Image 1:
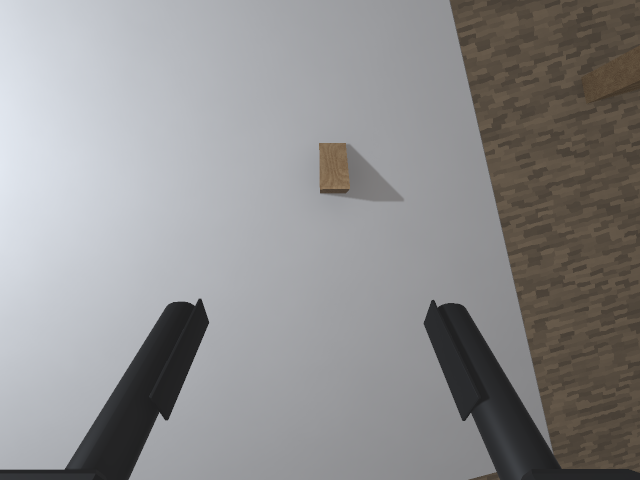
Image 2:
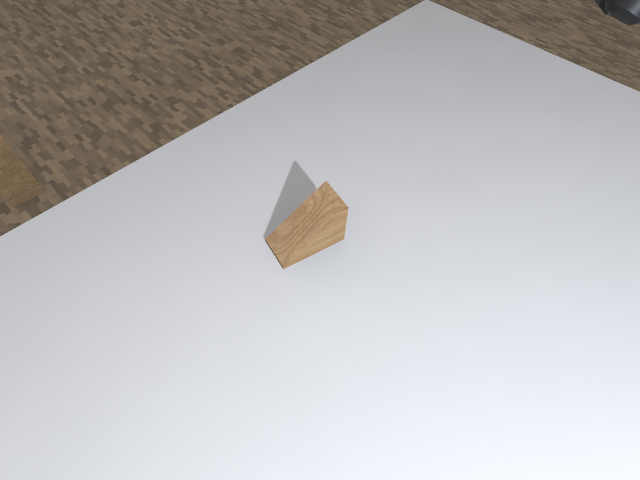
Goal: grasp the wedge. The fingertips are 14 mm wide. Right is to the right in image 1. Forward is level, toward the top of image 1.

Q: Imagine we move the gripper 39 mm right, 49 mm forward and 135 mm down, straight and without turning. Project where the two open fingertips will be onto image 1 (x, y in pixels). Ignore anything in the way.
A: (311, 208) and (410, 208)

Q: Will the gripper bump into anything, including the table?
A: No.

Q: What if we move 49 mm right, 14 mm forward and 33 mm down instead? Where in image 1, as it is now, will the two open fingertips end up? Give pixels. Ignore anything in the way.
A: (324, 263) and (494, 264)

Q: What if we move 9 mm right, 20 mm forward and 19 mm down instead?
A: (240, 256) and (429, 257)

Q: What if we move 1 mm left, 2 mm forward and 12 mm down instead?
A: (213, 296) and (413, 298)

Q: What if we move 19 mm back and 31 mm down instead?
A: (231, 327) and (402, 328)

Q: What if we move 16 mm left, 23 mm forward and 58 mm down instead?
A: (218, 243) and (364, 244)

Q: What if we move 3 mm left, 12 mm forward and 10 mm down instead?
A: (208, 275) and (412, 276)

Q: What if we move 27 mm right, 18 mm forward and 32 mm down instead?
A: (283, 255) and (455, 256)
